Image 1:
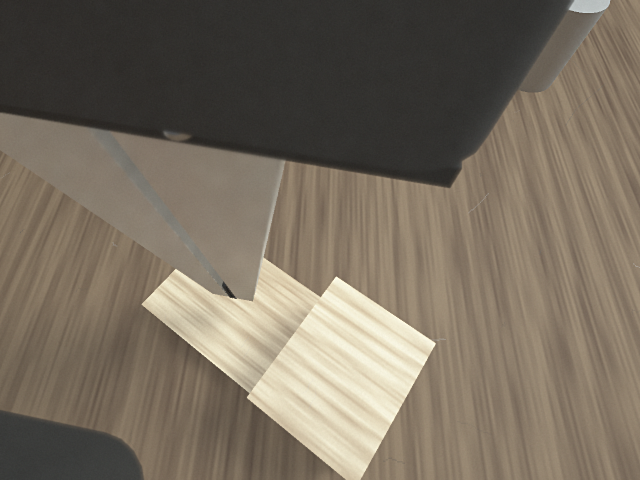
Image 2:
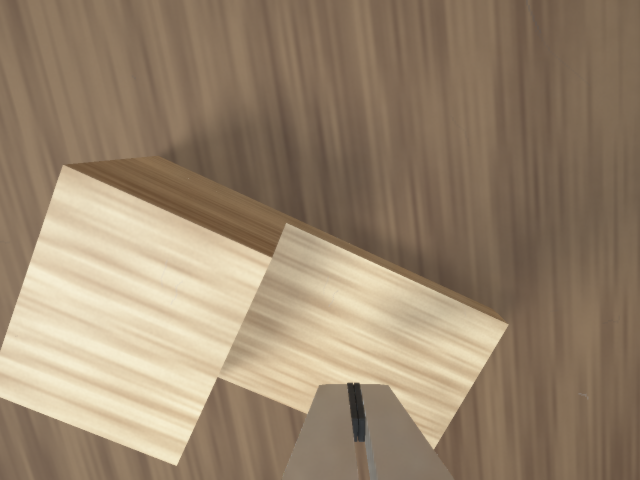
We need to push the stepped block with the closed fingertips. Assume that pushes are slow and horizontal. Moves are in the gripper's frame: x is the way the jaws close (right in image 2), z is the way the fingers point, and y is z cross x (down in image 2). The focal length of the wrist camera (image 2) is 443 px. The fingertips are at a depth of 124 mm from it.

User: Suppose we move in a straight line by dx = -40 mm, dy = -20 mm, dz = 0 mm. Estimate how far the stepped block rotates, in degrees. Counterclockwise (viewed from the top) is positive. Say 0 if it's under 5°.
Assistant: 0
